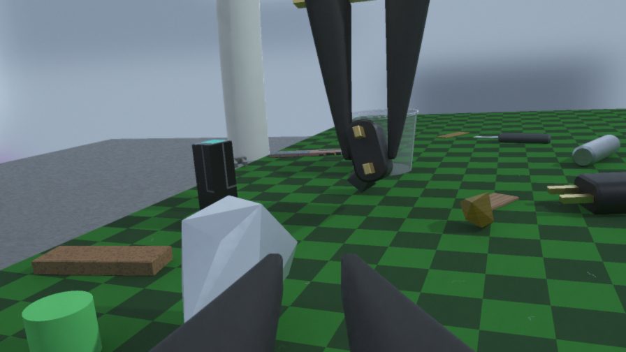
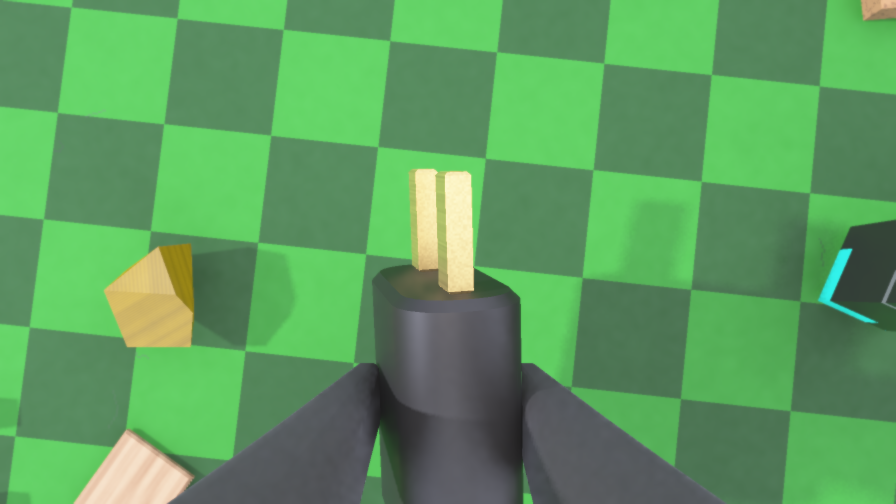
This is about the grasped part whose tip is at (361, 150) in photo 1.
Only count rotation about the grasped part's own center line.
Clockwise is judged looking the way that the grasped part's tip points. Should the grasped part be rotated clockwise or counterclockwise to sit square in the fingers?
Counterclockwise
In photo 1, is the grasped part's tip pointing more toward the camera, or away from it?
Toward
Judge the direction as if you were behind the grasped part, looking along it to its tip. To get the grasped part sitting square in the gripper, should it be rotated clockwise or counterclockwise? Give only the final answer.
Counterclockwise
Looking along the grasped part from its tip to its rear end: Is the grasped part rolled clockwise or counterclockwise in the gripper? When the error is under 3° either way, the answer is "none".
Counterclockwise
